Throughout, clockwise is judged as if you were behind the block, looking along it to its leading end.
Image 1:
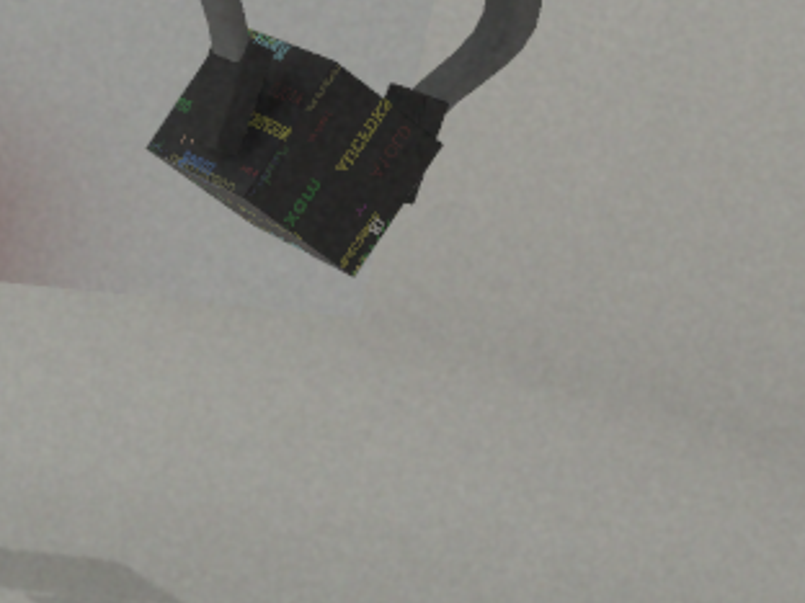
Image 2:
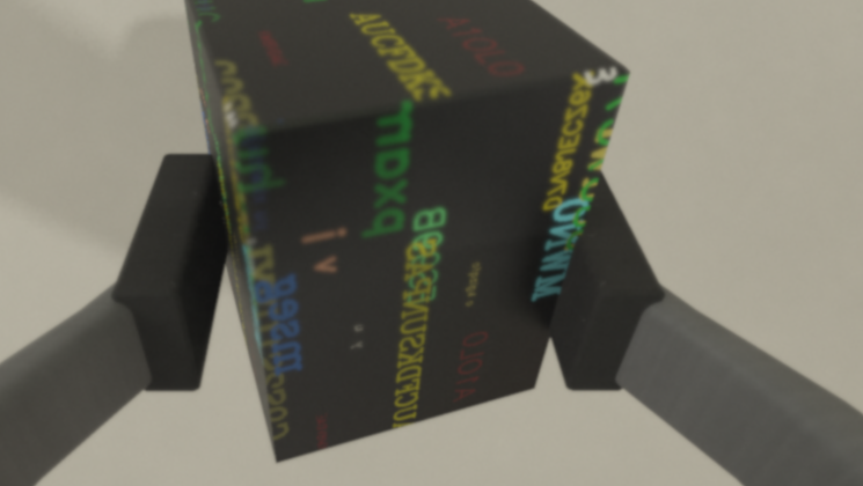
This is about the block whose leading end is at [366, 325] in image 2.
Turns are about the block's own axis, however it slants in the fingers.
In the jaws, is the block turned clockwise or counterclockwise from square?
counterclockwise

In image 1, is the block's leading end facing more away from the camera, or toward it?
toward
